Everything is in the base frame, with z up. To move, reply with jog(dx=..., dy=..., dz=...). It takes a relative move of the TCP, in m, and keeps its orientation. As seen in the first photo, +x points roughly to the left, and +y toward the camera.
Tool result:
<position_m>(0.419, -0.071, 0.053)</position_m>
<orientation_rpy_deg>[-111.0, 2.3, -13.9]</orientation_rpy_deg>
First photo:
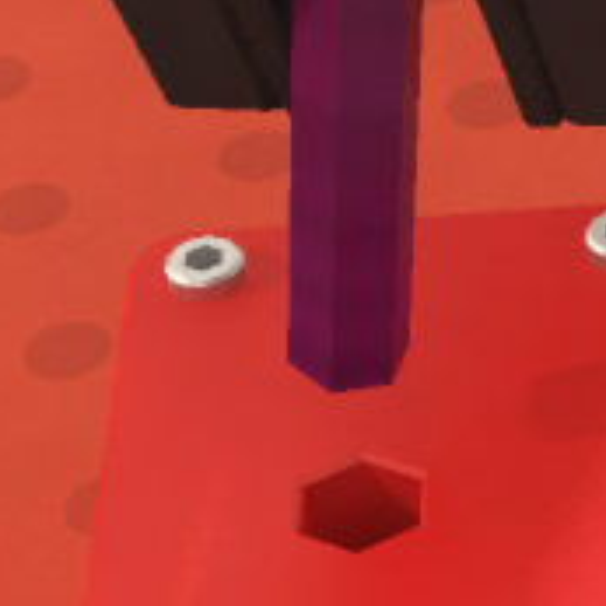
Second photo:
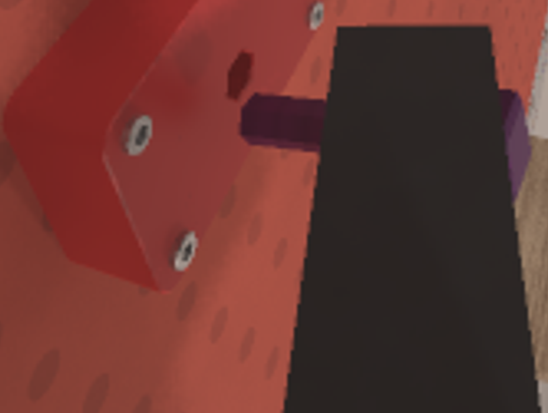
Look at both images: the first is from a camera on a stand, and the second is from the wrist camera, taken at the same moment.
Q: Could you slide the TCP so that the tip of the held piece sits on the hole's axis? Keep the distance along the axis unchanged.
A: jog(dx=0.000, dy=0.007, dz=0.000)
